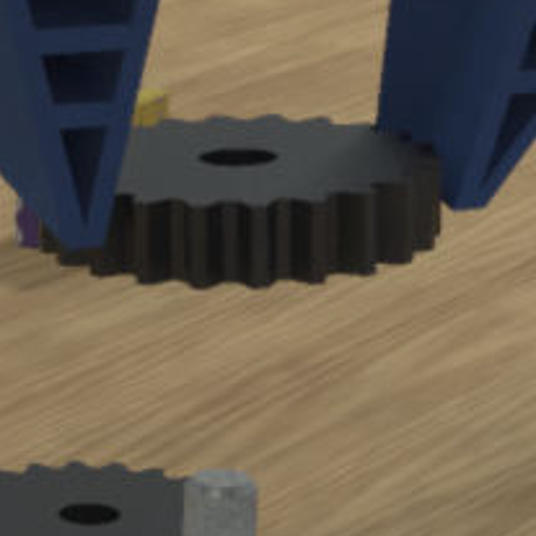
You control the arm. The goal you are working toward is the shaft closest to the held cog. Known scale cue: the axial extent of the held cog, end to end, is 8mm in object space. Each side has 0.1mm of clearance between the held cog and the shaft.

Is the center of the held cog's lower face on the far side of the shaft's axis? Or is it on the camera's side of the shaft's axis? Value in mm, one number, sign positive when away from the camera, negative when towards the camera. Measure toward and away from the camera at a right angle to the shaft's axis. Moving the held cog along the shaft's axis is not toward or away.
-1.2

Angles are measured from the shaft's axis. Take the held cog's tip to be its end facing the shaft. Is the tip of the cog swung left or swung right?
It's swung right.

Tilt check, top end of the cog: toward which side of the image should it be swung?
Right
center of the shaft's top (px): (221, 477)
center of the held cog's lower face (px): (238, 236)
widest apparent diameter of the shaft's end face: 56 px
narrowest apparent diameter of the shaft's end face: 19 px
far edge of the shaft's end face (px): (222, 468)
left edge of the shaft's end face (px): (194, 476)
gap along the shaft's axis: 26.9 mm
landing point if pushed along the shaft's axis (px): (228, 481)
